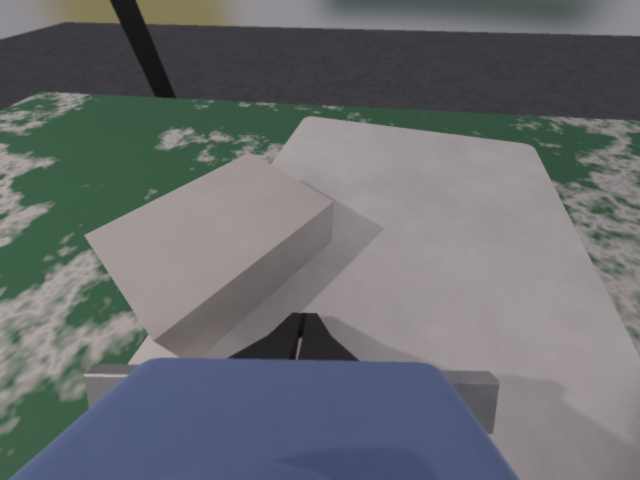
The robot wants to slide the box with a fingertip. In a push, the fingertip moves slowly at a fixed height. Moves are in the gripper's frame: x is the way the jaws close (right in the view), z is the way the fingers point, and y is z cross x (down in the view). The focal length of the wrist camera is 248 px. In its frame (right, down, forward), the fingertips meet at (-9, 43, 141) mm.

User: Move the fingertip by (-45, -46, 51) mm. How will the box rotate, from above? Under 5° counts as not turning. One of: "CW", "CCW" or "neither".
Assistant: CCW
